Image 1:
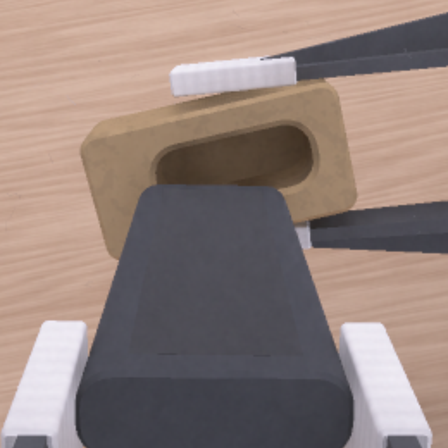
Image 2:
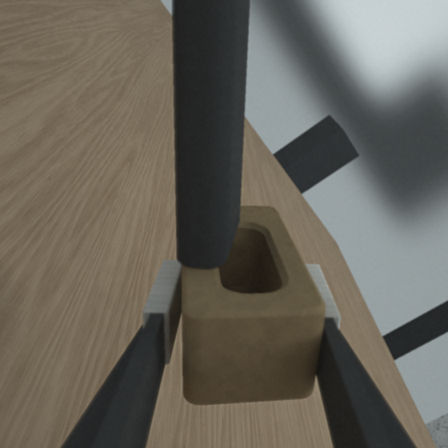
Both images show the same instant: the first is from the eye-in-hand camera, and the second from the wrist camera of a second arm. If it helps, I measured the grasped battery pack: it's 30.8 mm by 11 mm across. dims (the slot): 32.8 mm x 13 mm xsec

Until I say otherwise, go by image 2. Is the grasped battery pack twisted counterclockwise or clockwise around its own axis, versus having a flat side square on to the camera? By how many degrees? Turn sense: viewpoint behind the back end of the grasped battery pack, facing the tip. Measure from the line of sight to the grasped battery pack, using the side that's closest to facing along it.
10 degrees clockwise
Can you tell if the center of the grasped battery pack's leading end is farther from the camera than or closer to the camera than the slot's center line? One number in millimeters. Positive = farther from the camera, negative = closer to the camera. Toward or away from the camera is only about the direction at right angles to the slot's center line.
6
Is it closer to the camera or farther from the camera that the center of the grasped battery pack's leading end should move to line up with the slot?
Closer
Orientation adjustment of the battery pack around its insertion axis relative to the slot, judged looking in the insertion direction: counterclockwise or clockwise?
counterclockwise
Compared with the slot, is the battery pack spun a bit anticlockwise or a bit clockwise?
clockwise
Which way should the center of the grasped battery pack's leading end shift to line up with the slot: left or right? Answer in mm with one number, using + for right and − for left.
8
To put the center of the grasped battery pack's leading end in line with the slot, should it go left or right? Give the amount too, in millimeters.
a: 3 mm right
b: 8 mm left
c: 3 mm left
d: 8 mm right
d
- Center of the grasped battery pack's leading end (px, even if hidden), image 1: (212, 210)
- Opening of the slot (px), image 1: (234, 169)
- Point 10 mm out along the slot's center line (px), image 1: (236, 178)
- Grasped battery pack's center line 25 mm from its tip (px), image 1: (212, 242)
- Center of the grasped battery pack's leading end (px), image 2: (211, 239)
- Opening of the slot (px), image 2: (245, 251)
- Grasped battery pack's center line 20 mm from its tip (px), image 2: (212, 158)
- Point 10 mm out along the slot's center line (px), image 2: (247, 211)
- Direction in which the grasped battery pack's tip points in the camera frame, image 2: [-0.05, 0.91, 0.41]
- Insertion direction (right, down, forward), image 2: [-0.05, 0.91, 0.41]
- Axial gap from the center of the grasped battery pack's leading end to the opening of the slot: 0 mm
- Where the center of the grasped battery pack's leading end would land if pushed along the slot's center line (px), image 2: (211, 240)
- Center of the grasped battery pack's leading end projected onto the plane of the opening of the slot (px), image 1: (212, 210)
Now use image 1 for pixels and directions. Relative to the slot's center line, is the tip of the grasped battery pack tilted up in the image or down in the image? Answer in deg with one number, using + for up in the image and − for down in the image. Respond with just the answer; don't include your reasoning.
0
